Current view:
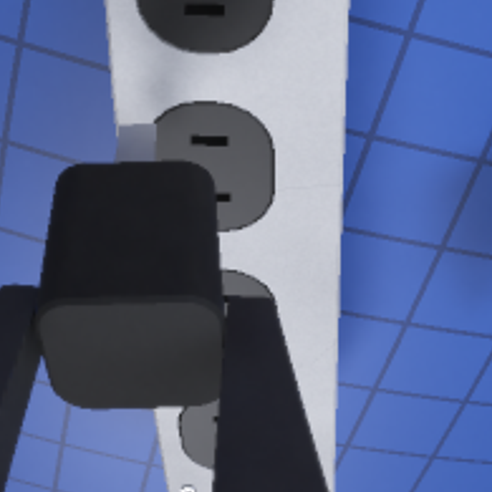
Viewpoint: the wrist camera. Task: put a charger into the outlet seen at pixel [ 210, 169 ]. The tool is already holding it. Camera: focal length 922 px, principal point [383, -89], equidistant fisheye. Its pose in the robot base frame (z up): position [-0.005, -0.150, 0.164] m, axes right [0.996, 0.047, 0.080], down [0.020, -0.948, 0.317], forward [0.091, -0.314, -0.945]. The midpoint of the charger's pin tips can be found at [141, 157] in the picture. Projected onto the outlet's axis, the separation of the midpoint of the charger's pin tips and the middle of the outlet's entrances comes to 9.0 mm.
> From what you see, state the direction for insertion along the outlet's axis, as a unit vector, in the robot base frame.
[0.00, 0.00, -1.00]

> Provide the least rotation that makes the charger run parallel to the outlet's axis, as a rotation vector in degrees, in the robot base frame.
[-2, -7, 0]

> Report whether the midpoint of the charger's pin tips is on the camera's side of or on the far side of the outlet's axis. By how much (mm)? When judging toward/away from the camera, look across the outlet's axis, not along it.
6 mm to the camera's side

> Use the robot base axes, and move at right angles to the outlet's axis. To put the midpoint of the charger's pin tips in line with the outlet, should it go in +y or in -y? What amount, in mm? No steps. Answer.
8 mm -y

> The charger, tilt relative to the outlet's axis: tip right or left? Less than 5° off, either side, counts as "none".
Left

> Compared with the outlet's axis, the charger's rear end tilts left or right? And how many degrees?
6.9° right

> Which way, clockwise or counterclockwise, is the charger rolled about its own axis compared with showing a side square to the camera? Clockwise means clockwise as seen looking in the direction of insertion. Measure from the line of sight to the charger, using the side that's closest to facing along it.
Counterclockwise

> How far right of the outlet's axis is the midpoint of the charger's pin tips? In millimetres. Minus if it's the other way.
-13

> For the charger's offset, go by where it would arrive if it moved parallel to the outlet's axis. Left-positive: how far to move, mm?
-13 mm

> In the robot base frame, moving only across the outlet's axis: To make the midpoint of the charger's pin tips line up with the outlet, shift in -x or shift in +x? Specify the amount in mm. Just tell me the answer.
11 mm +x

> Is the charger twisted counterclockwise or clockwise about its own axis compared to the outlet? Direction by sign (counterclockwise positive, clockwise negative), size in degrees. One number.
0.4
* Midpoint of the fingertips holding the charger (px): [138, 307]
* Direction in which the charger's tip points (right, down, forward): [-0.19, -0.35, 0.92]
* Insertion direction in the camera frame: [-0.08, -0.32, 0.94]
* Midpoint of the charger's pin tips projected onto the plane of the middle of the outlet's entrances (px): [148, 129]
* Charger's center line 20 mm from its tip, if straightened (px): [122, 228]
